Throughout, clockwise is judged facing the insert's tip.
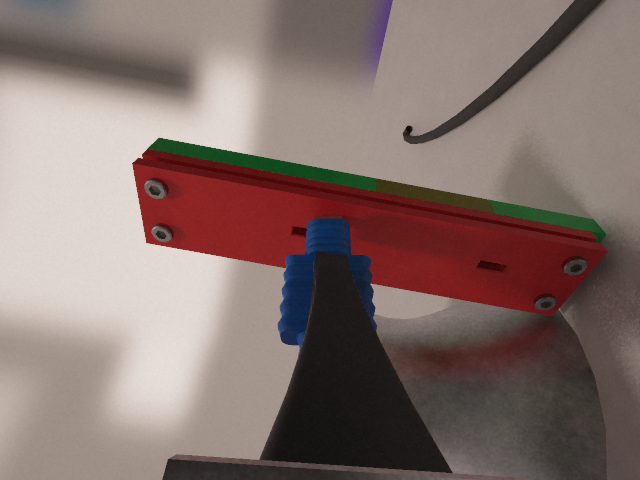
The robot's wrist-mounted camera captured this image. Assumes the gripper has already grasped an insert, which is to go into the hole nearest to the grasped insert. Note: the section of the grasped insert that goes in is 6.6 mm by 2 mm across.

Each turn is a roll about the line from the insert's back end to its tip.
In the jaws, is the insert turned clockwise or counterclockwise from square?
clockwise
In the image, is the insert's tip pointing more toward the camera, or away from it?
away
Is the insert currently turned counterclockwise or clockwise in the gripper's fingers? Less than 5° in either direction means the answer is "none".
clockwise
